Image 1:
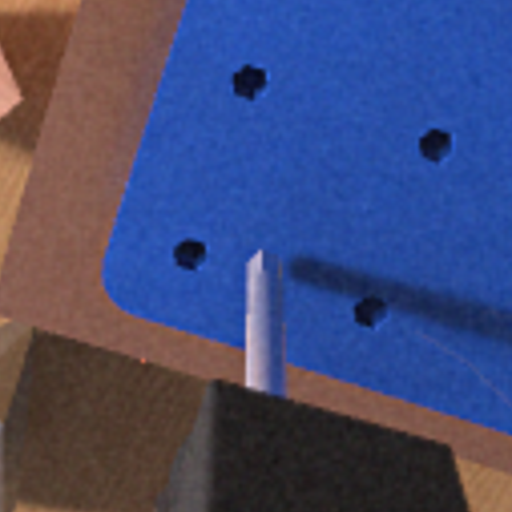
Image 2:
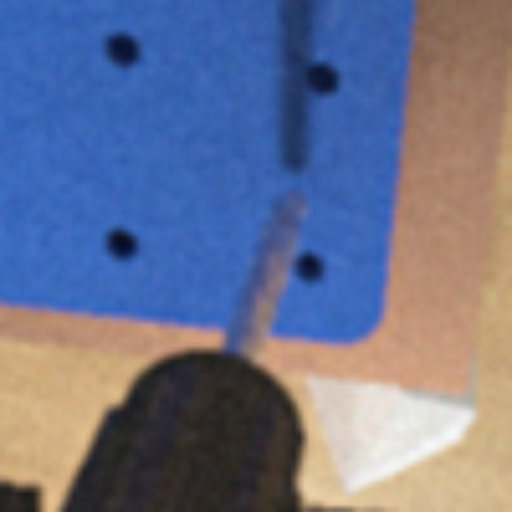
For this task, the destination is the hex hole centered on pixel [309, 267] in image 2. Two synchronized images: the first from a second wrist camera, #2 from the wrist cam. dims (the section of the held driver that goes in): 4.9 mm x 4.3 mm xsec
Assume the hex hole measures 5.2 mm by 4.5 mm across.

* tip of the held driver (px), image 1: (265, 265)
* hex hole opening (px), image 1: (191, 255)
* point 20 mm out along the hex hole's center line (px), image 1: (184, 304)
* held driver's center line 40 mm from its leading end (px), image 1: (266, 369)
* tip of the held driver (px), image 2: (291, 204)
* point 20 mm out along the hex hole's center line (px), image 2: (298, 320)
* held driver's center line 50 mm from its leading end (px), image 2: (242, 346)
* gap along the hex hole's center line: 3.0 mm
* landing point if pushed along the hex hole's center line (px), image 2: (293, 197)
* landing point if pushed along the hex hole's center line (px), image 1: (265, 258)

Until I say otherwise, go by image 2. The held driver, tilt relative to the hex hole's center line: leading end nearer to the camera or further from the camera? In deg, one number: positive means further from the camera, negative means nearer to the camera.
-1

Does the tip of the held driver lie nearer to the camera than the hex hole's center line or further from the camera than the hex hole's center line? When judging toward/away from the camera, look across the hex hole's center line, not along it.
nearer

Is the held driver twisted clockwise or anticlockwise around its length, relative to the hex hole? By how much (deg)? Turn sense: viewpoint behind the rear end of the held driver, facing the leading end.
Can't tell exactly from this view: probably between 9° clockwise and 21° anticlockwise. A closer look or another angle would help.

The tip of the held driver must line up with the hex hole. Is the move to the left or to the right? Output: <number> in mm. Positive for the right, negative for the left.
4.4

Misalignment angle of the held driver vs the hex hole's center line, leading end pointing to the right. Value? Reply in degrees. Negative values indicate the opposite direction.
2
